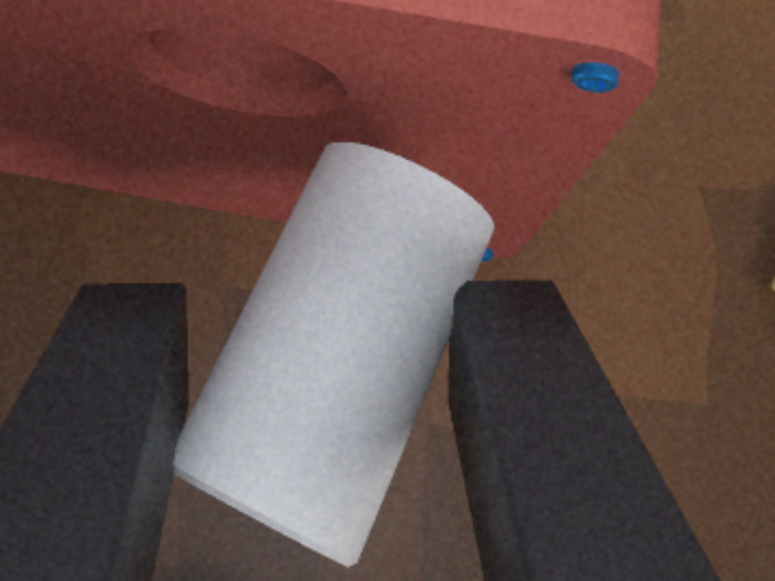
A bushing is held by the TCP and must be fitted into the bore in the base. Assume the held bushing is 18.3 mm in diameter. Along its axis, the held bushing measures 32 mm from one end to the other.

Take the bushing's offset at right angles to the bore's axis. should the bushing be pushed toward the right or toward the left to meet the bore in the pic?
toward the left
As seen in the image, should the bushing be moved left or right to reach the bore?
Left
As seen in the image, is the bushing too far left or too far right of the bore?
Too far right
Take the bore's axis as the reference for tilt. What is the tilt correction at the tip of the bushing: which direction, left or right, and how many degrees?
Left, 15°
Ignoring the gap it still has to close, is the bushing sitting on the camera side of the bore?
Yes
